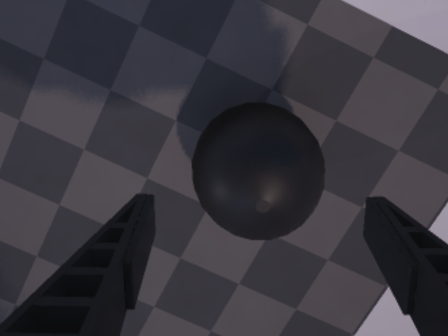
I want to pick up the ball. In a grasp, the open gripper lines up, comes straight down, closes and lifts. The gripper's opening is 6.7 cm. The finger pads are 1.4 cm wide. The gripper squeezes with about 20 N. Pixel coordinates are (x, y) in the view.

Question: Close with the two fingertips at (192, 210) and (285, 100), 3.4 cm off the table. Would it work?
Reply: Yes.
